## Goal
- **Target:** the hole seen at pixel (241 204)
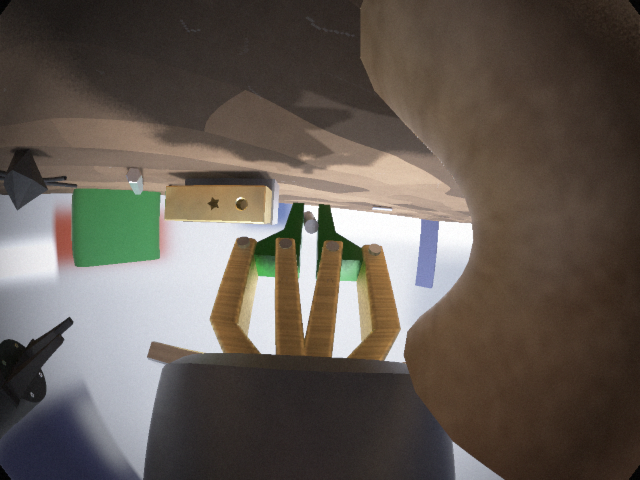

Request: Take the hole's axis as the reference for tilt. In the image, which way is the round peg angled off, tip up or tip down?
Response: Tip up
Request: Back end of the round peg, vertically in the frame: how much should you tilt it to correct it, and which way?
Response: 7°, up
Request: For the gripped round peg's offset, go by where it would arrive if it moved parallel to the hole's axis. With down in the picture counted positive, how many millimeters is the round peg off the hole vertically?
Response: 7 mm
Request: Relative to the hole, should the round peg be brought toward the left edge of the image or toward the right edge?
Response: It should be brought toward the left edge.
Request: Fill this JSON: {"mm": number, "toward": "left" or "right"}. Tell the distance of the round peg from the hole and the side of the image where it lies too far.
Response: {"mm": 36, "toward": "right"}
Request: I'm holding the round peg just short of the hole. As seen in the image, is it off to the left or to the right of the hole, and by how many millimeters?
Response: To the right, 36 mm
